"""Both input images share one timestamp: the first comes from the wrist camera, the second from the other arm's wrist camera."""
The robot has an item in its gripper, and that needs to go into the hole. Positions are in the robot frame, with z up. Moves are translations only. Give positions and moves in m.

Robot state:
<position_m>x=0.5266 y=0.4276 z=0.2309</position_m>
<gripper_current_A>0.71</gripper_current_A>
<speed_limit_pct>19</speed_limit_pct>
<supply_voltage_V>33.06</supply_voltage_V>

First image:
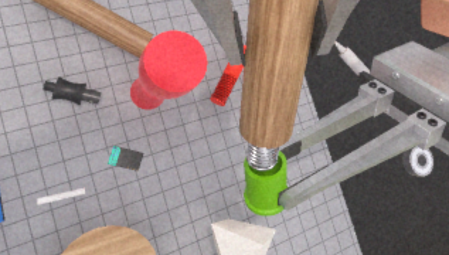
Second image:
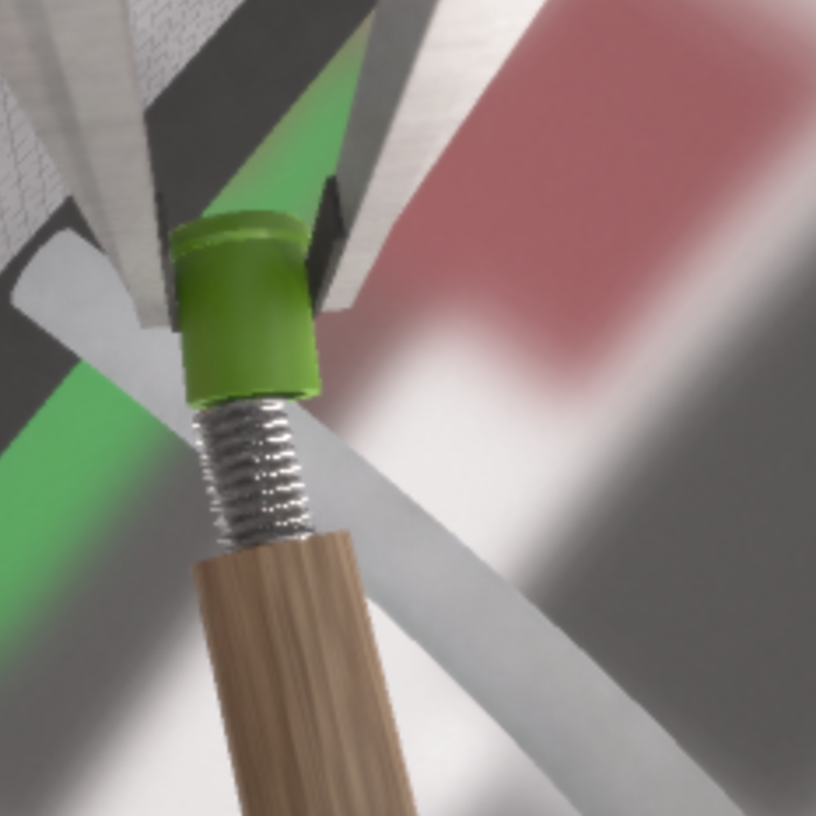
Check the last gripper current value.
0.71 A
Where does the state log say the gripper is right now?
x=0.5266 y=0.4276 z=0.2309
